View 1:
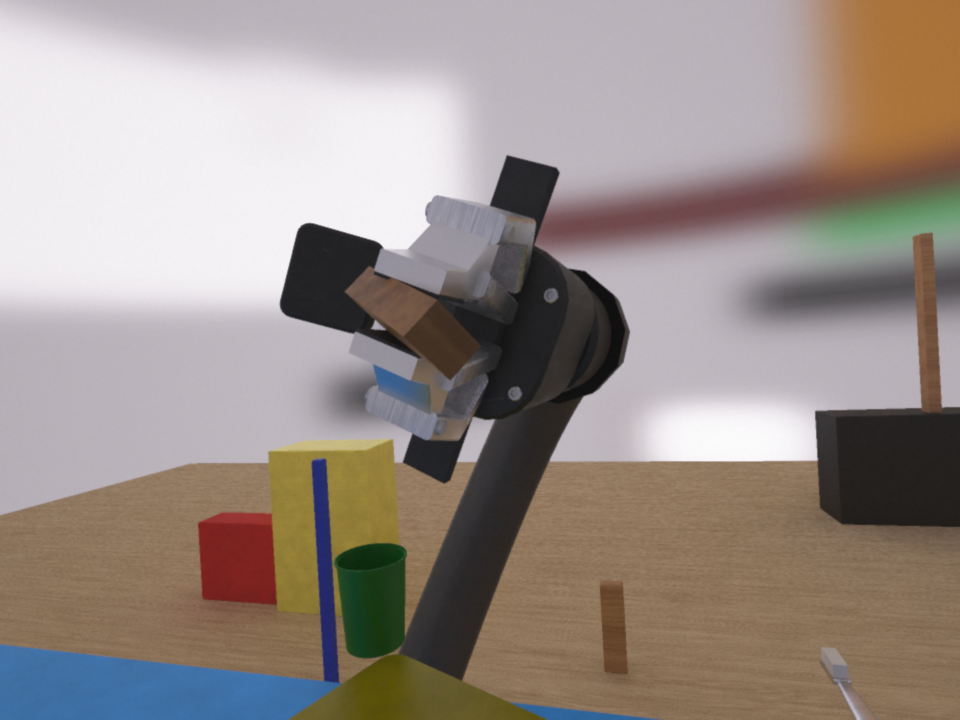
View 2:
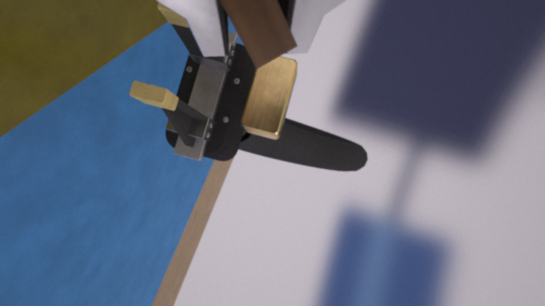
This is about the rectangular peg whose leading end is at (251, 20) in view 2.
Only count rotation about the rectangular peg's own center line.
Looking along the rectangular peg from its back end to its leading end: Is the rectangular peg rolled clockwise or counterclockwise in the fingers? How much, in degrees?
27° counterclockwise
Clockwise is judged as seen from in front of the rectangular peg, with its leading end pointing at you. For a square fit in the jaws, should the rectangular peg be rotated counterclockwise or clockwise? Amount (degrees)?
27° counterclockwise
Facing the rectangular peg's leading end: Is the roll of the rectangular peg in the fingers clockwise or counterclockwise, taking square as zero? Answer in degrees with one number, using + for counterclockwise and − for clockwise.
-27
